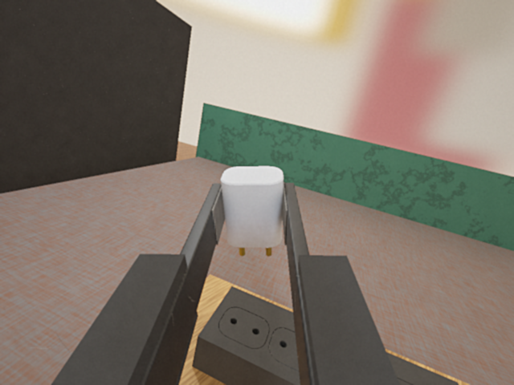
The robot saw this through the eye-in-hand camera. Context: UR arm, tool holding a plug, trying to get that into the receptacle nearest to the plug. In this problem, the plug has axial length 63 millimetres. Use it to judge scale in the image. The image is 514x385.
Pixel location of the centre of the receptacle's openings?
(244, 326)
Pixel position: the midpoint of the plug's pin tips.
(255, 254)
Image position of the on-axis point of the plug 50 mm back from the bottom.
(253, 193)
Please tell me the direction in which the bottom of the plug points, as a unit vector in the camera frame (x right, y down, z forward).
[0.03, 0.88, 0.47]
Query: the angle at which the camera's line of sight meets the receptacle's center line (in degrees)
43.4 degrees
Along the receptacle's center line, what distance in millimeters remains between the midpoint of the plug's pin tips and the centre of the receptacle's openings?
64.1 mm
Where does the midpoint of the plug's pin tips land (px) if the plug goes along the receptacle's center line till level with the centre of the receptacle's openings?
(238, 322)
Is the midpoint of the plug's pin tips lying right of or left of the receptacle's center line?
Left
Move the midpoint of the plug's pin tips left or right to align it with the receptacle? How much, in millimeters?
Right, 5.7 mm
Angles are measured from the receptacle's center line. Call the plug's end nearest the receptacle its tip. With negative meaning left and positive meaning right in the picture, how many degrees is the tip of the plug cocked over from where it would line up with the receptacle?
12.4°
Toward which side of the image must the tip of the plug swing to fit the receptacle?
Left
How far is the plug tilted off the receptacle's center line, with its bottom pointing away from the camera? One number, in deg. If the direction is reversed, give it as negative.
11.7
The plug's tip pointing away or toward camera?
away
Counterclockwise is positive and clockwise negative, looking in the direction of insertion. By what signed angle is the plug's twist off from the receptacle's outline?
+16.8°
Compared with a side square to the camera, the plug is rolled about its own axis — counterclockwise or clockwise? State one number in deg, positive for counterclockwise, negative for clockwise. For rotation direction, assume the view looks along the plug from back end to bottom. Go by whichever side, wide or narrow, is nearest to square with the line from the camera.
-4.2
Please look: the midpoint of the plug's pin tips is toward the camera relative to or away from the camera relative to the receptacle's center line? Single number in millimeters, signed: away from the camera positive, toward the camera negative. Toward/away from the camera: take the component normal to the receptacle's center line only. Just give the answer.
1.4
